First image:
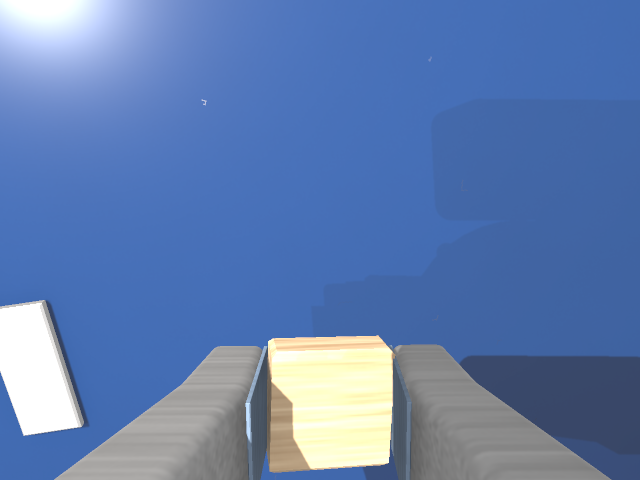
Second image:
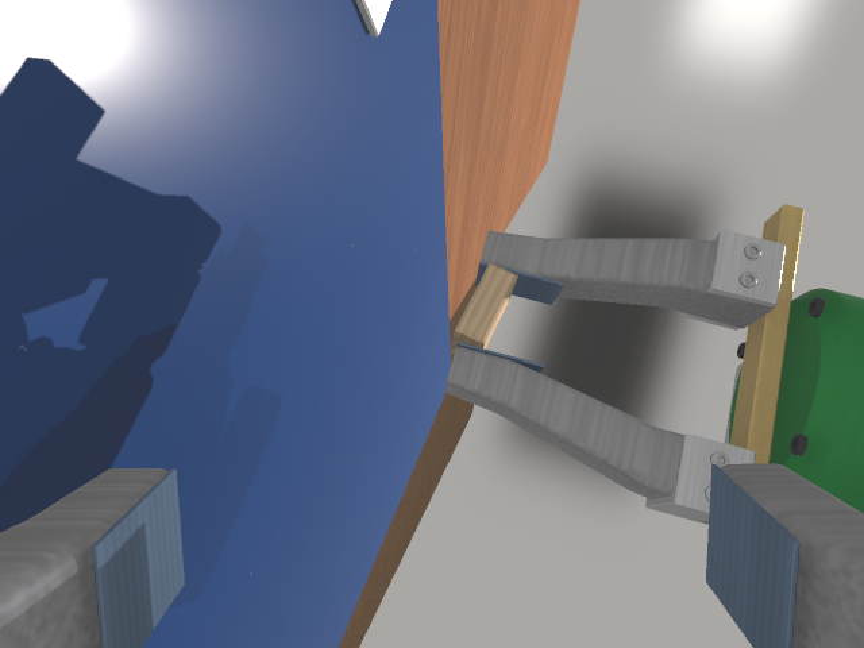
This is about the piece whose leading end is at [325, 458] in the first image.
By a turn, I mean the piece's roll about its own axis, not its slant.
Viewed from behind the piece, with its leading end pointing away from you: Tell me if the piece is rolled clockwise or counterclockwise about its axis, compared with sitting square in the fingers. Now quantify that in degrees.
10.9° counterclockwise
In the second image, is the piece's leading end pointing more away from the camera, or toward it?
toward
